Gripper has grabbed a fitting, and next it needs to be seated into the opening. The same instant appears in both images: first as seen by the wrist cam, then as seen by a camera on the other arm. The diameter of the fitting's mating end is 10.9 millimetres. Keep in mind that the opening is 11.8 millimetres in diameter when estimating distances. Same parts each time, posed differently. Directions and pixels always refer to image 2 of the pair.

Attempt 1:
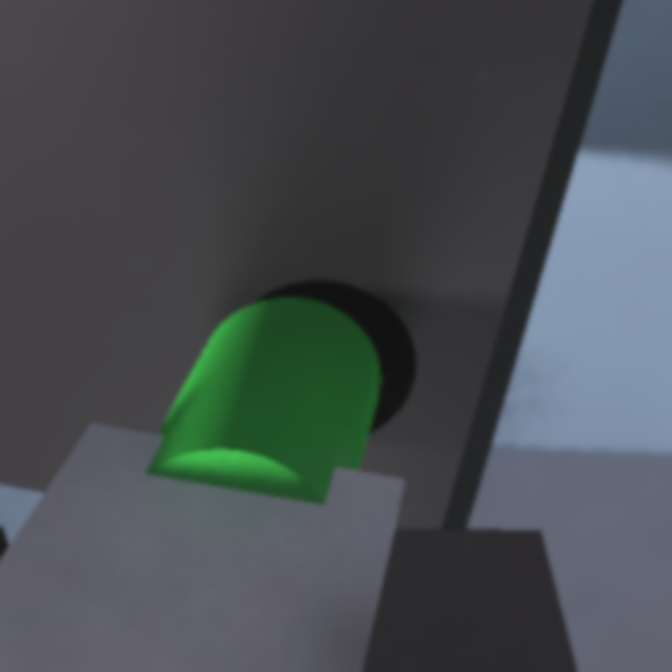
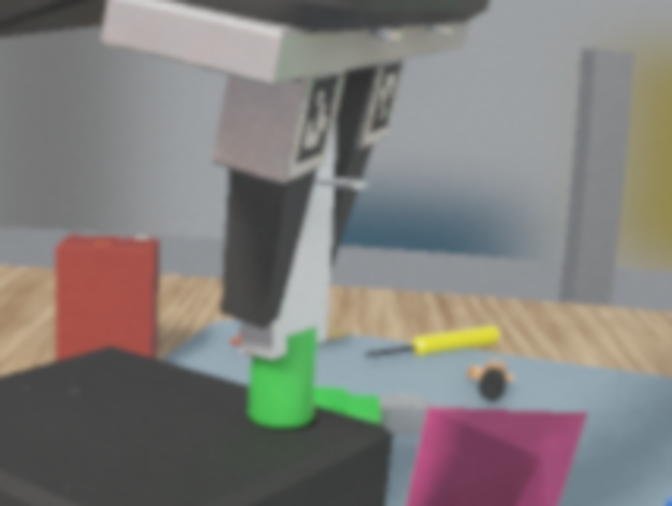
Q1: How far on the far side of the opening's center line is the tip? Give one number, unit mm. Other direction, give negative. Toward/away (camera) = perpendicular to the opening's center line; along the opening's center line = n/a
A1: -1.5

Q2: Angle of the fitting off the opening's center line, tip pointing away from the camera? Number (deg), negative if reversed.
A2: -1
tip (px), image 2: (280, 416)
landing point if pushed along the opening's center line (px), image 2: (280, 421)
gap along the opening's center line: 0.9 mm

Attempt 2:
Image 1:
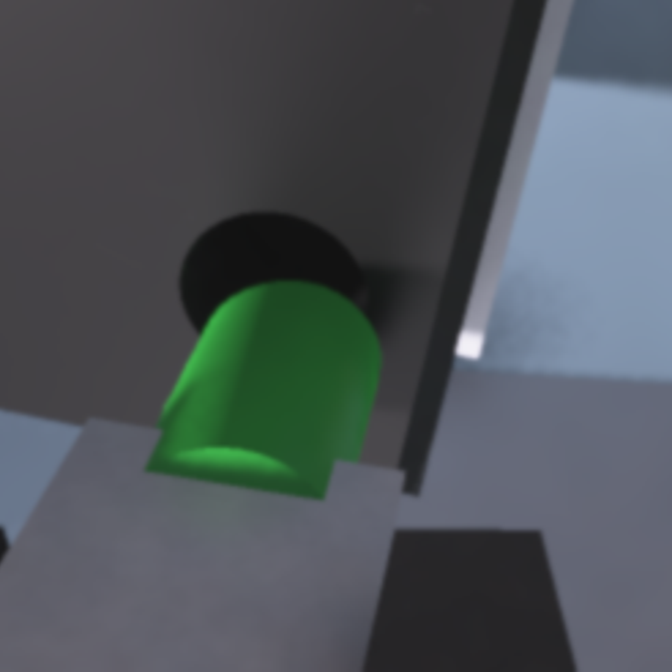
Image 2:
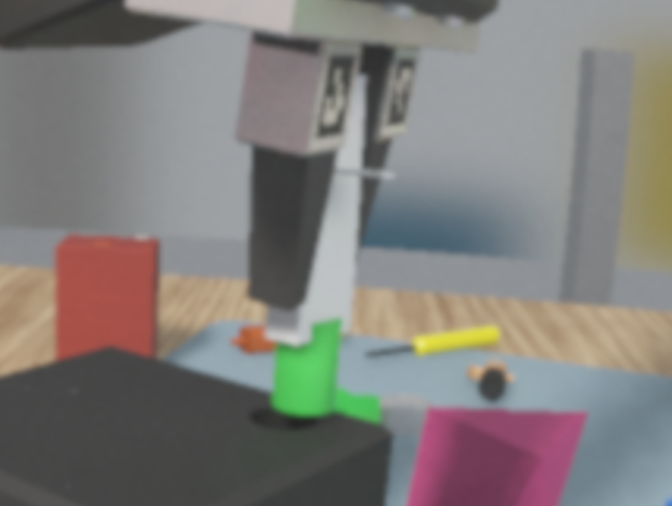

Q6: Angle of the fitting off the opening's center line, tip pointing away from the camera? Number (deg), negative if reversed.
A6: -4
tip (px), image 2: (303, 406)
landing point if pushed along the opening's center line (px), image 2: (302, 418)
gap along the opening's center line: 2.2 mm

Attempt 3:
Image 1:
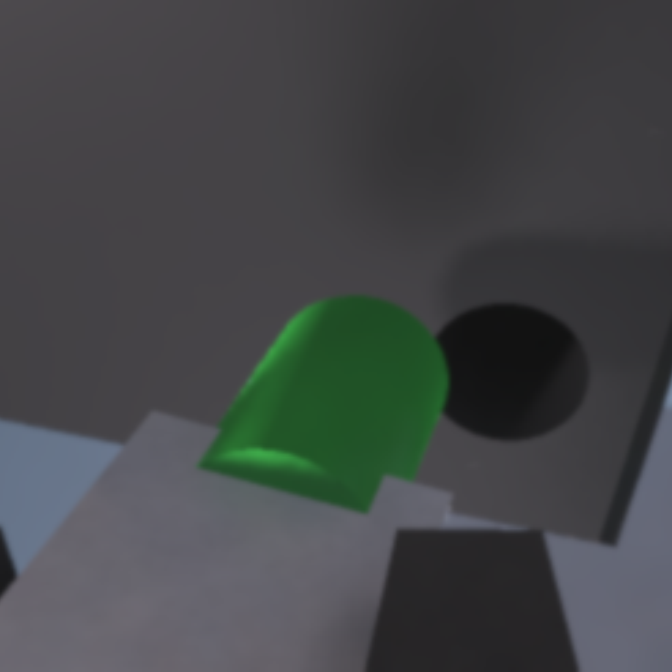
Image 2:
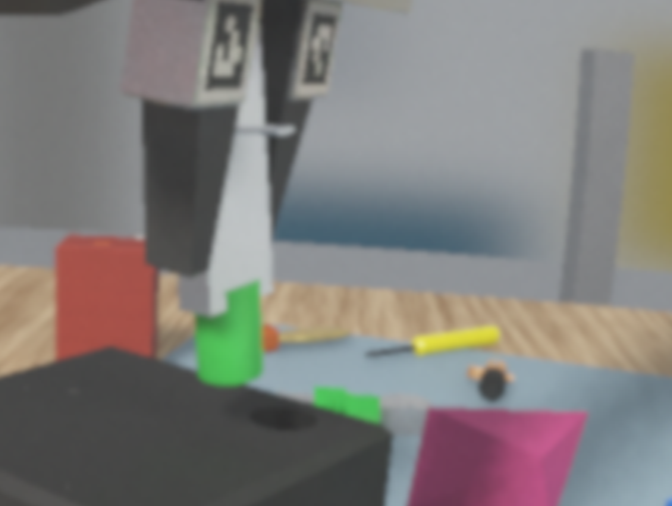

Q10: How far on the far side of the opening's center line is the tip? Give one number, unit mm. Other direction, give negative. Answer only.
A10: -4.8

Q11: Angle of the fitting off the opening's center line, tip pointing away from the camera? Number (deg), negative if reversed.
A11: 2
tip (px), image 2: (230, 373)
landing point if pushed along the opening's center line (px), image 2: (228, 424)
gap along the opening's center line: 8.9 mm

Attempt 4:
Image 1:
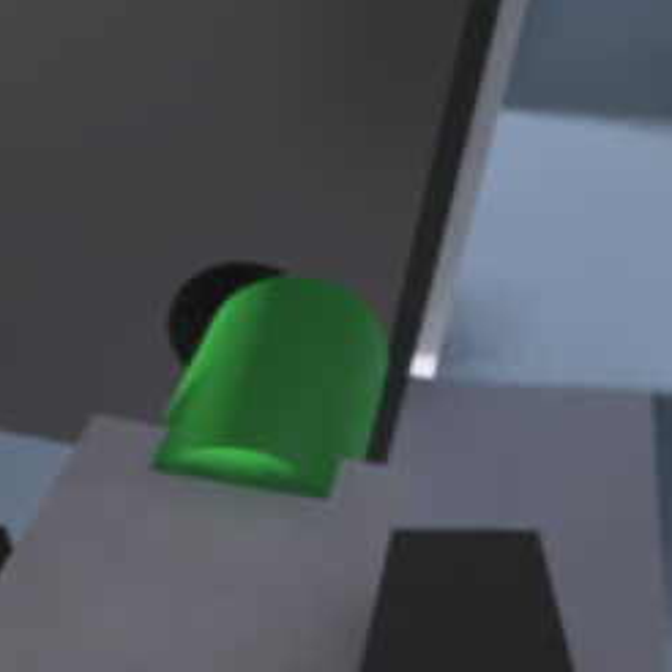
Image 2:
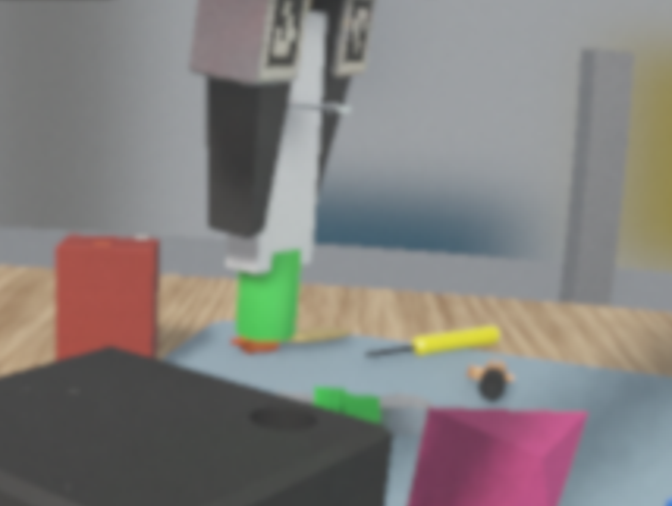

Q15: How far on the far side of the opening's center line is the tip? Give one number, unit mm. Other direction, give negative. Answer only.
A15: 9.4

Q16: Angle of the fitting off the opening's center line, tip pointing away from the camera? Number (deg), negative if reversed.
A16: -1
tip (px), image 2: (265, 334)
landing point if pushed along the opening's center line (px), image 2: (261, 399)
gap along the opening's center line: 12.0 mm

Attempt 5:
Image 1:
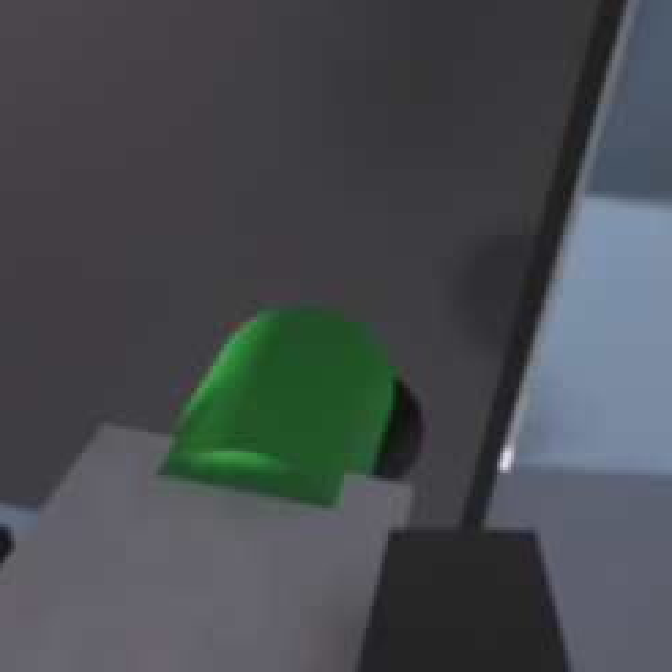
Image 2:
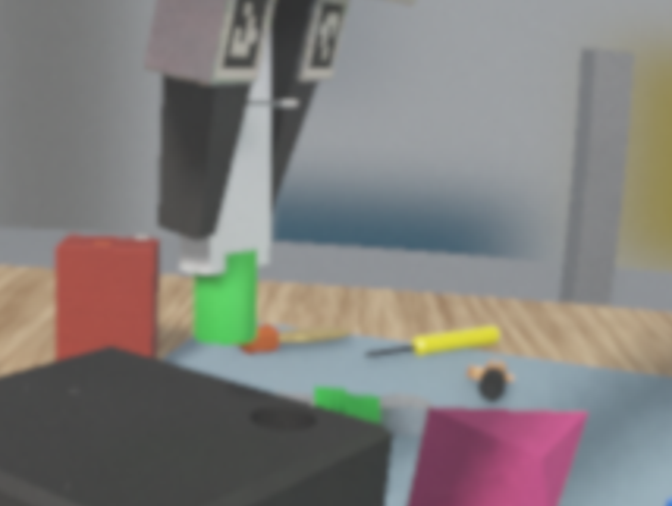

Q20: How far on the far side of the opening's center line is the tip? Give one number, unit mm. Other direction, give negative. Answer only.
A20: 5.5

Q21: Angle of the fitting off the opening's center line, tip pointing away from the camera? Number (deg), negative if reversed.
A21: -3
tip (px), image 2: (225, 338)
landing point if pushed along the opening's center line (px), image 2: (222, 404)
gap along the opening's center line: 11.9 mm
